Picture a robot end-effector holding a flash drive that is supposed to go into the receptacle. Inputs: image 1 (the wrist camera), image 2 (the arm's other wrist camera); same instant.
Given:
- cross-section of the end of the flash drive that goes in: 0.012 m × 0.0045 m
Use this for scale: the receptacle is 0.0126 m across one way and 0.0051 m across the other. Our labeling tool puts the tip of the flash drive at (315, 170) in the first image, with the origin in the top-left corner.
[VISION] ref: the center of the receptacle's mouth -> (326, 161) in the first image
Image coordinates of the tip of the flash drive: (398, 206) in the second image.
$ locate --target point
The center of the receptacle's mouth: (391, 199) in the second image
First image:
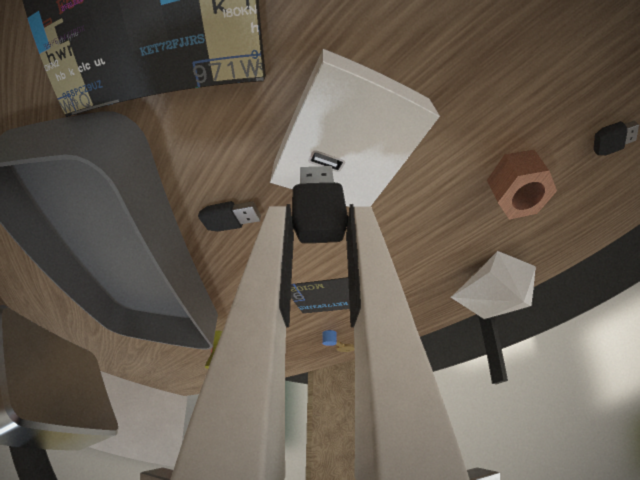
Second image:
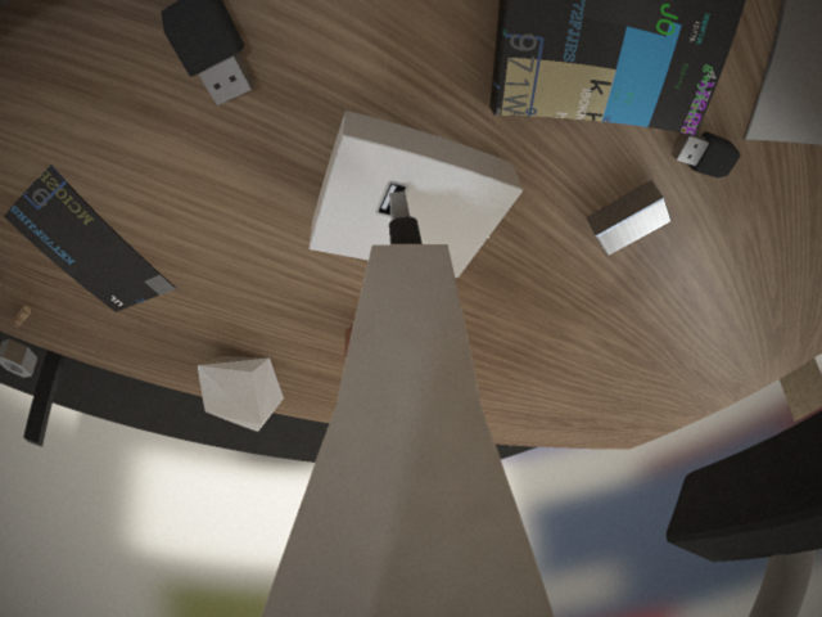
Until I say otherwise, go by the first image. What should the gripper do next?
Swing the flash drive's rear end 4° left and 4° farther from the camera, pivoting on its tip. Turn it 23° clockwise, as seen from its rear end. Move the flash drive 4.2 mm right and 1.7 mm farther from the camera. Then guide it straight in.
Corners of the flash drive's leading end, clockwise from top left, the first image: (299, 166), (331, 165), (331, 175), (300, 176)
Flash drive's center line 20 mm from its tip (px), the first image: (318, 205)
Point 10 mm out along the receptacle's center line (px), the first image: (326, 177)
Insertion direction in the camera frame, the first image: [0.01, -0.79, 0.61]
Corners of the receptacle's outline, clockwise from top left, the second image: (390, 182), (406, 186), (392, 215), (377, 212)
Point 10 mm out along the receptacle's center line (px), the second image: (393, 221)
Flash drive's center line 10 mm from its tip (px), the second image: (402, 232)
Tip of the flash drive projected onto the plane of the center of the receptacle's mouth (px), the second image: (396, 188)
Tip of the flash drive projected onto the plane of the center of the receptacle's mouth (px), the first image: (316, 157)
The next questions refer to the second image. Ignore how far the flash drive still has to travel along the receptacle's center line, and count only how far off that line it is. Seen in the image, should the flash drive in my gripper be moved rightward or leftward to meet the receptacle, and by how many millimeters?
Leftward, 1.8 mm
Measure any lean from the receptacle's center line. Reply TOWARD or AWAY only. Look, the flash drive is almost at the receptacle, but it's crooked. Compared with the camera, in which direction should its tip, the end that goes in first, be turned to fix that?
AWAY
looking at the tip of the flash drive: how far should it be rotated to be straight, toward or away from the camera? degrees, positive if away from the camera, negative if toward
+4°
